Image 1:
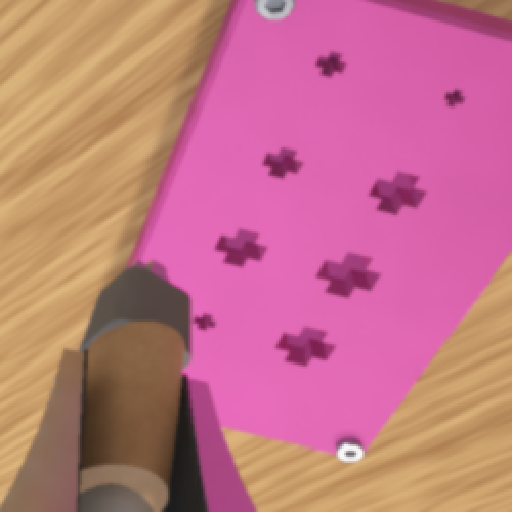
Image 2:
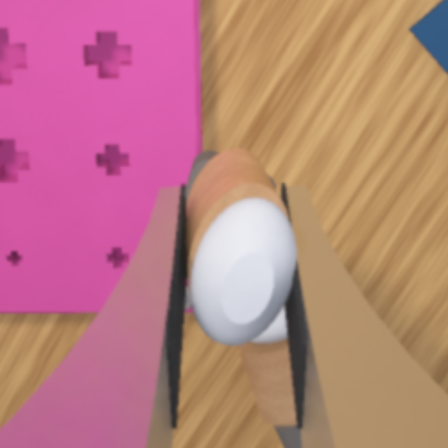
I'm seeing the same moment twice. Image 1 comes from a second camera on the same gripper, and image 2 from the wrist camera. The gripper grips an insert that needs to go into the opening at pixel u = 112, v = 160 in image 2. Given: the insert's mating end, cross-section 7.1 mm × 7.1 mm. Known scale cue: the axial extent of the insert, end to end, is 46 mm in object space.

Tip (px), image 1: (149, 271)
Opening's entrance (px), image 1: (282, 163)
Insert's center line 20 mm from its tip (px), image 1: (129, 383)
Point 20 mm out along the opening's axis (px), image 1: (295, 237)
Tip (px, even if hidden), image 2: (219, 181)
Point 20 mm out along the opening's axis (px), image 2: (96, 194)
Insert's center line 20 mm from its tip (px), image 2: (228, 217)
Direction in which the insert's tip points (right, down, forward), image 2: [-0.07, -0.11, 0.99]
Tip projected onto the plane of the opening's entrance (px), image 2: (220, 131)
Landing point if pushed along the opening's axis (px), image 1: (154, 157)
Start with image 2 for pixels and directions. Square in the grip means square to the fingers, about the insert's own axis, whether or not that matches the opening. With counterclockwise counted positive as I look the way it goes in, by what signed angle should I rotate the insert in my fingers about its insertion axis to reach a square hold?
16.6°
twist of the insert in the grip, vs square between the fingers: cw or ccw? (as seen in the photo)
cw
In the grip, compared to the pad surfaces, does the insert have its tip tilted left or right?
Left
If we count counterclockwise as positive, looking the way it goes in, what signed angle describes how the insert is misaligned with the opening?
-16.8°
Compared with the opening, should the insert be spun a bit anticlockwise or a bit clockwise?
anticlockwise
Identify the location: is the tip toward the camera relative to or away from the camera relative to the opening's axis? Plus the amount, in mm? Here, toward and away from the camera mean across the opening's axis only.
12.8 mm toward
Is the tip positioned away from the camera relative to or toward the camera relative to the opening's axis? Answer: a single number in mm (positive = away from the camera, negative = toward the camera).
-12.8
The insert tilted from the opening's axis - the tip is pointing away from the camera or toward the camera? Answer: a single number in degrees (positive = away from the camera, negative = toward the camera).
7.2
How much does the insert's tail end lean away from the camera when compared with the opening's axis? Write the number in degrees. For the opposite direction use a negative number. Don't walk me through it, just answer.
-7.2
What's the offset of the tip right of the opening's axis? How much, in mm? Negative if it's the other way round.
21.9
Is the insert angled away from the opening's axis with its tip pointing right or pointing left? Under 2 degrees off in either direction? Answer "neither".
Left
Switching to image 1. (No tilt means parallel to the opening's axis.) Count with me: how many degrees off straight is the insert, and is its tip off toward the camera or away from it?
4.0 degrees, toward the camera.
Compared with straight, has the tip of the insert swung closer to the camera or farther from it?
closer
